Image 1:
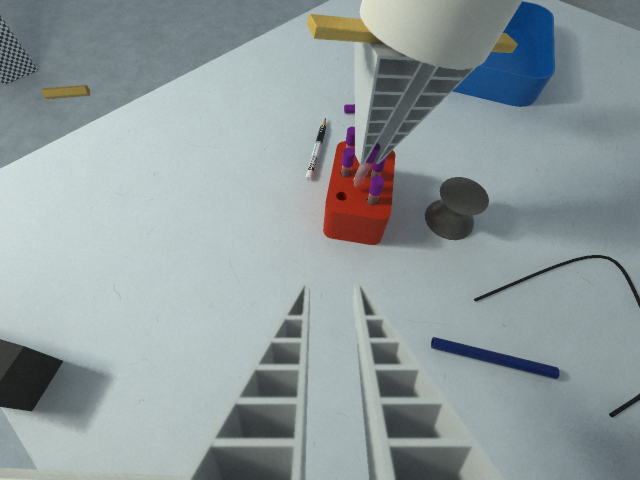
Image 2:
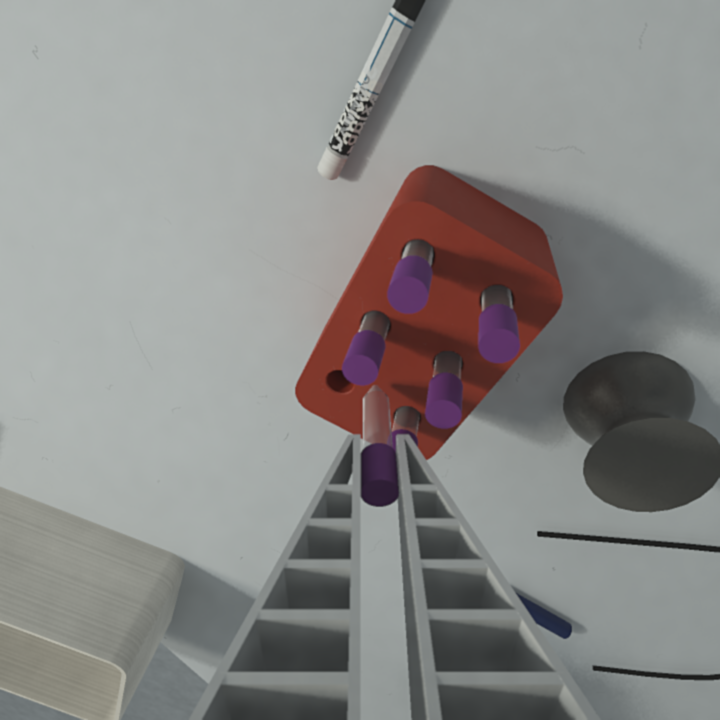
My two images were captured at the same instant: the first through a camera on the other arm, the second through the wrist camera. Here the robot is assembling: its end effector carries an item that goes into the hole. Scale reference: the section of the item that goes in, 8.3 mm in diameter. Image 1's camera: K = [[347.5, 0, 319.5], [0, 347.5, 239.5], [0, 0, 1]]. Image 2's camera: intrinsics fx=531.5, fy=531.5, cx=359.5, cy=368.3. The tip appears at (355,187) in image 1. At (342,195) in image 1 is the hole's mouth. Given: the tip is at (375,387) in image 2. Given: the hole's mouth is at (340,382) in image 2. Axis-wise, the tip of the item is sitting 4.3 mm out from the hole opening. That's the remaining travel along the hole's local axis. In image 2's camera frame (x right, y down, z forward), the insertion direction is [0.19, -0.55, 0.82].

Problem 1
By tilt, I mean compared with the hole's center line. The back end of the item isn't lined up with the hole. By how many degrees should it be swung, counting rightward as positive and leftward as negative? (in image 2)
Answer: -10°
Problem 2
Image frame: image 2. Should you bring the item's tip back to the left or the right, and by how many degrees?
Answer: The right, 10°
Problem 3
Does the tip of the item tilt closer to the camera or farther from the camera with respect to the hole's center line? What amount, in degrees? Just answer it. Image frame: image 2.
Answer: Farther, 3°
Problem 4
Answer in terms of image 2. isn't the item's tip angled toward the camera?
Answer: no
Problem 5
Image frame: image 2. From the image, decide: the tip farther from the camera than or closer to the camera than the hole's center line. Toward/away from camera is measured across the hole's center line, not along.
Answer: Closer
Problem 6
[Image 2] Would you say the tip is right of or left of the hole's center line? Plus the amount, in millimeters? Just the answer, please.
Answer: Right, 11.6 mm
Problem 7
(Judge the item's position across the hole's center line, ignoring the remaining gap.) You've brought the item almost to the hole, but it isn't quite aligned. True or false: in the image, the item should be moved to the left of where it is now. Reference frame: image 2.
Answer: True
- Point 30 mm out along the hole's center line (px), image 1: (345,171)
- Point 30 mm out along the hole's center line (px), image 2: (317,440)
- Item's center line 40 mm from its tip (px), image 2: (379,476)
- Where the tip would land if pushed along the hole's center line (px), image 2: (377,380)
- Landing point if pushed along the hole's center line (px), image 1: (355,190)
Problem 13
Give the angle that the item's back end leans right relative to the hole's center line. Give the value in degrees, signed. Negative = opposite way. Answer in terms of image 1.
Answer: 10
